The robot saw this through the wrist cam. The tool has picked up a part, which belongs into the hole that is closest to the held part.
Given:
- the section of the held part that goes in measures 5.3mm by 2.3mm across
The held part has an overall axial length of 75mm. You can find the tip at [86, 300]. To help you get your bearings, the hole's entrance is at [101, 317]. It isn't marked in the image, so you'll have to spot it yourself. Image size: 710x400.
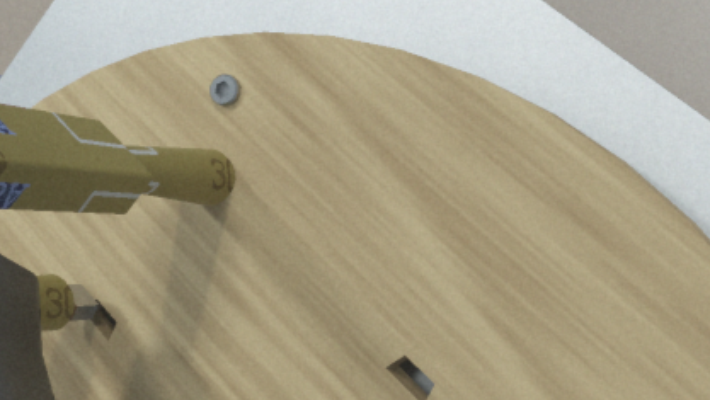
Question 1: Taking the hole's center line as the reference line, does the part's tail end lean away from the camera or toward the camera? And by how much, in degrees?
2° away

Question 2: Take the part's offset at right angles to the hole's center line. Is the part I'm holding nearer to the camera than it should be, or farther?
It's farther than it should be.

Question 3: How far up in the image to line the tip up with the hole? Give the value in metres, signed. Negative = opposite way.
-0.0026

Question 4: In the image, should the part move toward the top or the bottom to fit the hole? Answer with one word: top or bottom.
bottom
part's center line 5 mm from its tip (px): [65, 301]
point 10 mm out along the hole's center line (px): [59, 320]
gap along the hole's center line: 0.0002 m
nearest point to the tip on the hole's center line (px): [100, 318]
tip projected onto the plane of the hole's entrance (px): [87, 300]
